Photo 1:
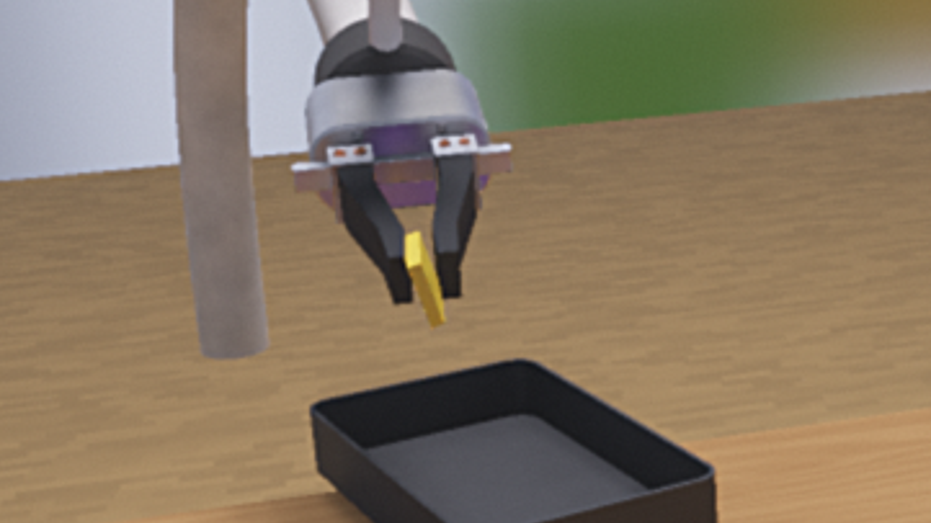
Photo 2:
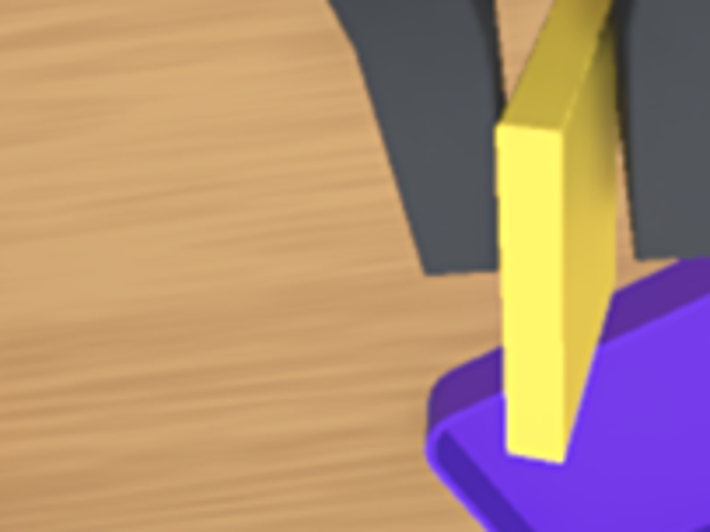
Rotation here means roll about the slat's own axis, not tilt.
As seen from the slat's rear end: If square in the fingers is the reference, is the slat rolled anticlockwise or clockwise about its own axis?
clockwise
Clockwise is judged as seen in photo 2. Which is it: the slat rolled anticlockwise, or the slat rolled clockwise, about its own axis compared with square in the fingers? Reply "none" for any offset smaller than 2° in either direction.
clockwise
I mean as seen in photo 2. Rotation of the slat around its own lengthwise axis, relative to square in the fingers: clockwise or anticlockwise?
clockwise
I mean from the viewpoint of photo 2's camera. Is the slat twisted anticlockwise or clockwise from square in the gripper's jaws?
clockwise
